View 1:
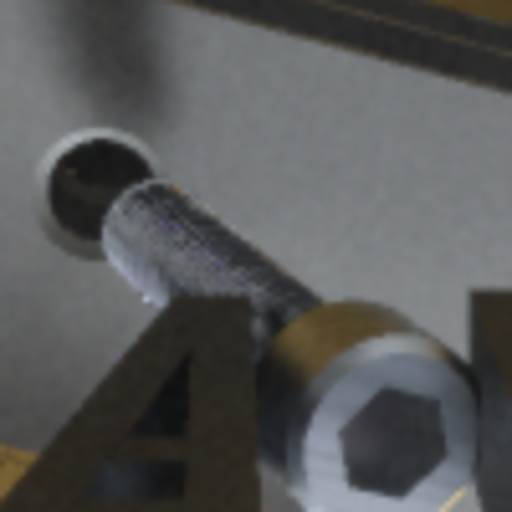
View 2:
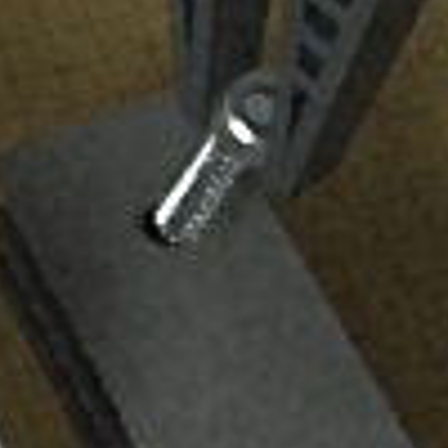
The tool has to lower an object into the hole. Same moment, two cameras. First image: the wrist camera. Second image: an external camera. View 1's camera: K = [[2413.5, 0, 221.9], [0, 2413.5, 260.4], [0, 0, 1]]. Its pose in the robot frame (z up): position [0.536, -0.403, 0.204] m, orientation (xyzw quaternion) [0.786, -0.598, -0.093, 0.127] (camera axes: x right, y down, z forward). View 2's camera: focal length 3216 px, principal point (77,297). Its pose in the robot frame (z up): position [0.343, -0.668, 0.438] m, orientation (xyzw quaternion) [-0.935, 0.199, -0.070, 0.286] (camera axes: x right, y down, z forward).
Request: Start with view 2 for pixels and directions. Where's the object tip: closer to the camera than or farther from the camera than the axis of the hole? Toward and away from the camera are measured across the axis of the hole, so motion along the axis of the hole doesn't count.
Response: Closer

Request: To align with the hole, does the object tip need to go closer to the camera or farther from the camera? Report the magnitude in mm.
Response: 4 mm farther

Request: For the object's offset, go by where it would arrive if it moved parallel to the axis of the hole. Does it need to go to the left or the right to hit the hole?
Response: left

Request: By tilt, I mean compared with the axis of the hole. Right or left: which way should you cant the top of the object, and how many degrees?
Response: Left, 14 degrees

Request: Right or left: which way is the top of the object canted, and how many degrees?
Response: Right, 14 degrees

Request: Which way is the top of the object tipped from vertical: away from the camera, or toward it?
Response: toward
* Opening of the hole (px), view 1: (101,195)
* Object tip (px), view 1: (151,229)
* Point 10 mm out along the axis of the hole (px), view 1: (95,235)
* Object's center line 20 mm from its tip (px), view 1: (242,309)
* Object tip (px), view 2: (181,220)
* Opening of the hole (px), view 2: (169,219)
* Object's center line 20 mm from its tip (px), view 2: (216,172)
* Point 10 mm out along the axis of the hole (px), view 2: (171,182)
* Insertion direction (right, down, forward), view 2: [-0.02, 0.56, 0.83]
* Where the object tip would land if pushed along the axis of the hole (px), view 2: (179,239)
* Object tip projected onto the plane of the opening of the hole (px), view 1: (153,210)

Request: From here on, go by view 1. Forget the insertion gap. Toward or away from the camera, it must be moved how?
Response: Toward the camera
